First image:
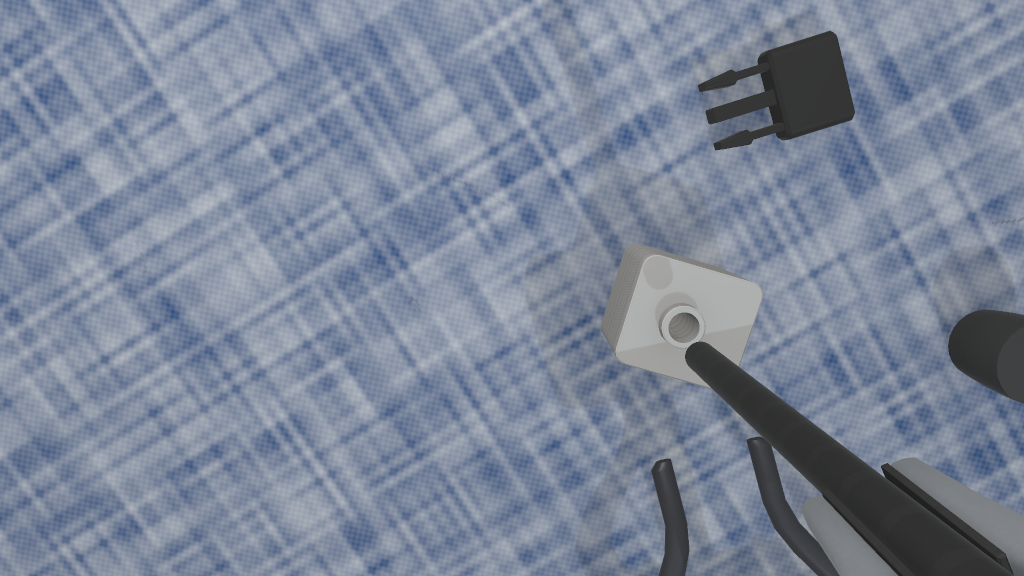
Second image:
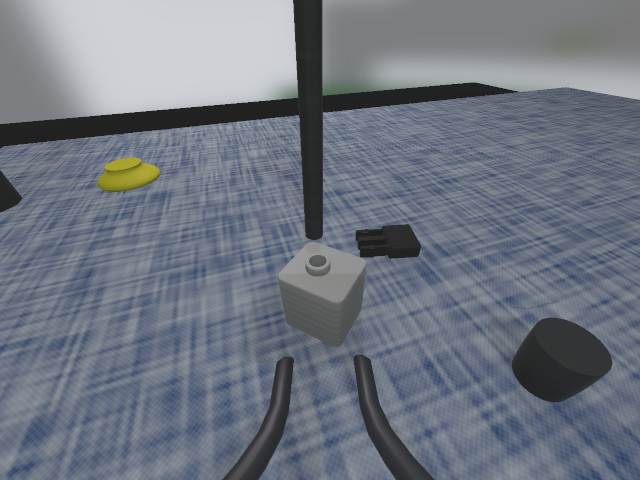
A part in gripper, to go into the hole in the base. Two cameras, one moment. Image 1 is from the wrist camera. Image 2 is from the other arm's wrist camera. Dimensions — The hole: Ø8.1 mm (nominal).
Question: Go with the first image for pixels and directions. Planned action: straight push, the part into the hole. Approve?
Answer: No. Shift the part 3 mm up in the image. Then push it straight in.
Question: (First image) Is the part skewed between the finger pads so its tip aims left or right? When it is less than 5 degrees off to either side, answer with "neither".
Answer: neither
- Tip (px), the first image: (700, 356)
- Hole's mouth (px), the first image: (684, 327)
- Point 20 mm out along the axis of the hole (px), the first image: (703, 345)
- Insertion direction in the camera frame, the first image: [0.00, -0.15, 0.99]
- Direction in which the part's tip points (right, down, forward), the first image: [-0.02, -0.14, 0.99]
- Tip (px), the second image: (314, 234)
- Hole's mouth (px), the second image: (317, 260)
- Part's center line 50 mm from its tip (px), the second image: (310, 97)
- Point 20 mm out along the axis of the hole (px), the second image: (316, 224)
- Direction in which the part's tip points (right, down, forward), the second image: [-0.01, 0.78, 0.62]
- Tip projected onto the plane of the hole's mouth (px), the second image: (315, 265)
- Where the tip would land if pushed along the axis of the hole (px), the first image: (683, 340)
